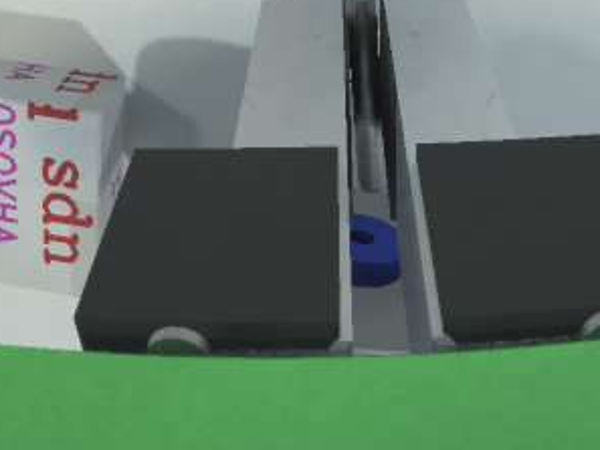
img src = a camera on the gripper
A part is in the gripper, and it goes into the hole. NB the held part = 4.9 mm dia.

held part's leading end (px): (372, 189)
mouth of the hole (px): (361, 236)
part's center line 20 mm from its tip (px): (367, 102)
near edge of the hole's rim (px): (359, 243)
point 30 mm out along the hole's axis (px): (396, 90)
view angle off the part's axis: 47.8 deg
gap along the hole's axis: 10 mm
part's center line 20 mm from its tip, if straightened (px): (396, 89)
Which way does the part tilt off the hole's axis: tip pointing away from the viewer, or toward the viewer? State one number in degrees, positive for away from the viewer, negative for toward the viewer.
17.9
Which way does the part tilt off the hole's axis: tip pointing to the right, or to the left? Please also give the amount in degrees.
right, 12.3 deg
